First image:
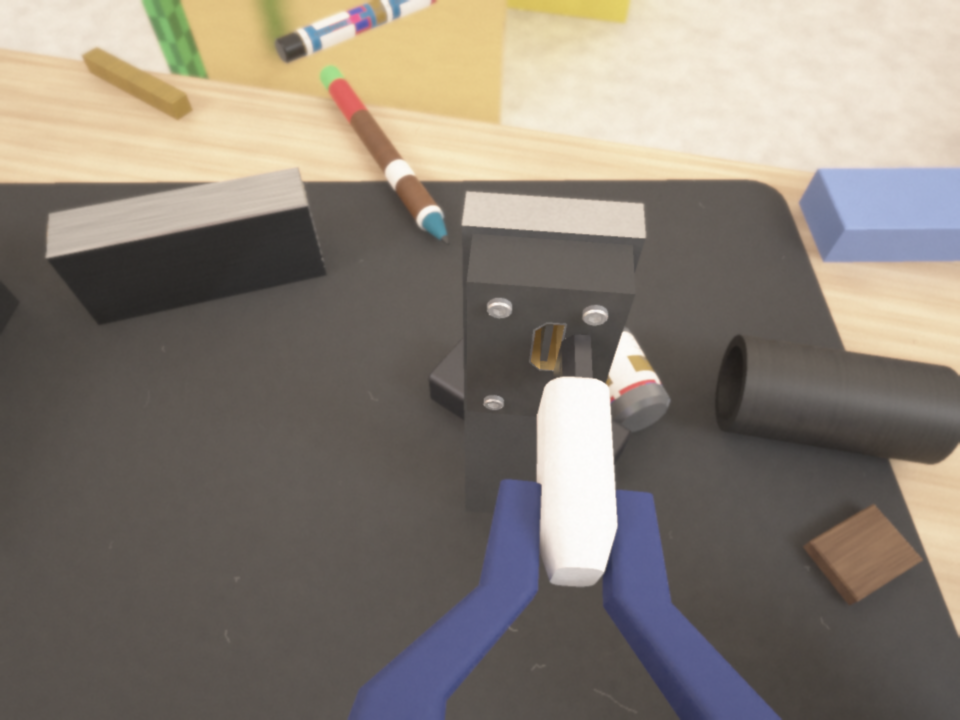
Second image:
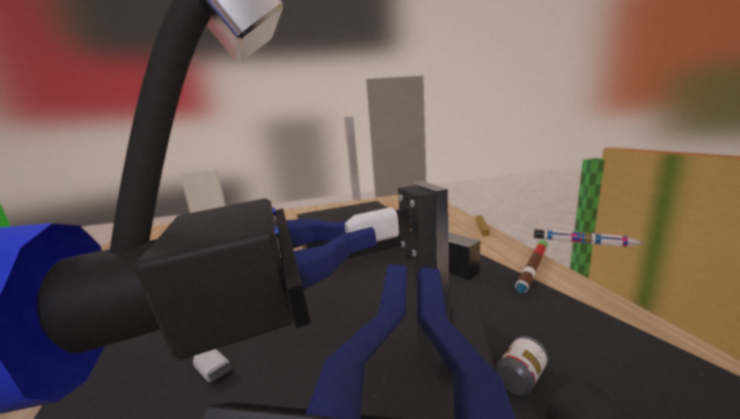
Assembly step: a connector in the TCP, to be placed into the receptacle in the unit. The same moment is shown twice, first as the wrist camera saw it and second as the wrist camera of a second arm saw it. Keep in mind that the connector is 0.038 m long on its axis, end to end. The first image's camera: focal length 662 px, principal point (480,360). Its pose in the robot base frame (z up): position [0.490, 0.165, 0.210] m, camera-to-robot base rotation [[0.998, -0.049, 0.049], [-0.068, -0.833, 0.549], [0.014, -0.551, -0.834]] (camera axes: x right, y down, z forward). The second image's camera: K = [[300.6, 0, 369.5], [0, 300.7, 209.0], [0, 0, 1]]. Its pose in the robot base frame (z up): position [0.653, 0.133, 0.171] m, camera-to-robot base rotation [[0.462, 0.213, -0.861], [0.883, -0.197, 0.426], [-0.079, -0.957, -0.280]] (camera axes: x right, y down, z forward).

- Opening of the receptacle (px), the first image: (546,347)
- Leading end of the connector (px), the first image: (570,355)
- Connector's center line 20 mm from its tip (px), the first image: (573,462)
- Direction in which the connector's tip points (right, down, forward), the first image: [0.05, -0.85, 0.53]
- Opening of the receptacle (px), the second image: (408,218)
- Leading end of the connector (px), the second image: (408,218)
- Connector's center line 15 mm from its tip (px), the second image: (385,224)
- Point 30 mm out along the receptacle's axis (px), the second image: (362,227)
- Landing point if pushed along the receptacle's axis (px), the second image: (411,217)
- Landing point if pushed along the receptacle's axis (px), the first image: (570,344)

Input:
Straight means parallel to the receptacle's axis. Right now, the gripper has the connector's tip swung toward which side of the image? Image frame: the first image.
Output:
Left

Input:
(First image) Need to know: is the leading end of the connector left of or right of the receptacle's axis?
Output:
Right

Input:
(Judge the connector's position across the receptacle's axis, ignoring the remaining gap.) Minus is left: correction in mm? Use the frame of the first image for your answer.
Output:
-4.2 mm

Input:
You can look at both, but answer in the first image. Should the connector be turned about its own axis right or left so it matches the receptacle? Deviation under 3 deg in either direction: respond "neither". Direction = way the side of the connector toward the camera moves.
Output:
neither

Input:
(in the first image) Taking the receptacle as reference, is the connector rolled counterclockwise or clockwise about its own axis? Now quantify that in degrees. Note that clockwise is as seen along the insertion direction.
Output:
2 deg clockwise

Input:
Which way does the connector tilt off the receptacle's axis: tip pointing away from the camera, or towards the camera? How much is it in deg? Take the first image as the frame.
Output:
2 deg towards

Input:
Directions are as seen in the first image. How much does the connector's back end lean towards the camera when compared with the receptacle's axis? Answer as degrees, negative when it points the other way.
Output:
-2

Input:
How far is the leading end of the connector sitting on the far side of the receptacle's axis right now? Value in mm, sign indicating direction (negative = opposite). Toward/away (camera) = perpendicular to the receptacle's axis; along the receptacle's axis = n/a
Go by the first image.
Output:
-1.1

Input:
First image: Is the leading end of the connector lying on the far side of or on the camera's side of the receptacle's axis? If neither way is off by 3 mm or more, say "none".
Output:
none
